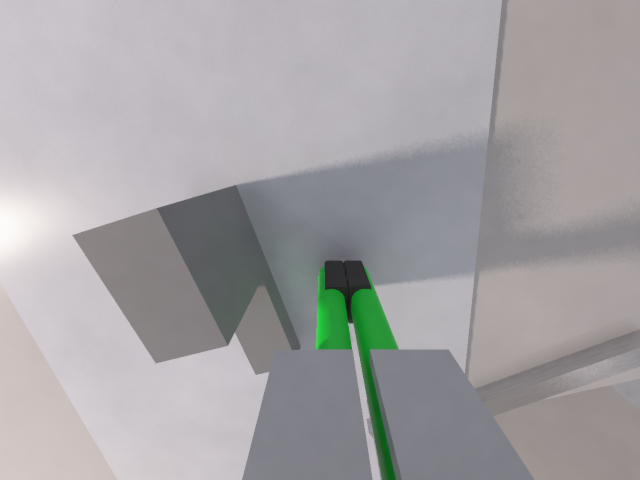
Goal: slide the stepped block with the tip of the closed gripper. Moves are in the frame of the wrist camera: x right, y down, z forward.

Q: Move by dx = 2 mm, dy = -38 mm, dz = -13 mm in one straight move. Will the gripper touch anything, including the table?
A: No

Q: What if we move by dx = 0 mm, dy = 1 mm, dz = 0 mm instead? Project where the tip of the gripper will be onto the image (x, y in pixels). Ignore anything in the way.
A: (343, 278)

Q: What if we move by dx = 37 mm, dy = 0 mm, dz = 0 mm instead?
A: (411, 276)

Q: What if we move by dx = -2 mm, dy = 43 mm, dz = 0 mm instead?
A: (340, 356)
